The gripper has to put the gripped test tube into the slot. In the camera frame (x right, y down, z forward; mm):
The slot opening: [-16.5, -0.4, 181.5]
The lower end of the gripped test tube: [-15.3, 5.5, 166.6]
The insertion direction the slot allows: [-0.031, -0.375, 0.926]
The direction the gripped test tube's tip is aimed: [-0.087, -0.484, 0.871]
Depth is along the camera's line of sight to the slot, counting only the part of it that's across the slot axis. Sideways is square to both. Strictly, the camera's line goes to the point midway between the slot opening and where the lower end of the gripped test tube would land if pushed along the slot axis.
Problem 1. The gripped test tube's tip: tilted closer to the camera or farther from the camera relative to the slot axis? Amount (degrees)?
6 degrees closer

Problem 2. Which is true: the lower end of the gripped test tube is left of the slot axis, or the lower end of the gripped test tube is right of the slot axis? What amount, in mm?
1 mm right

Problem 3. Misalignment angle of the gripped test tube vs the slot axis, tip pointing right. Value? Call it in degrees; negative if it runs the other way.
-4
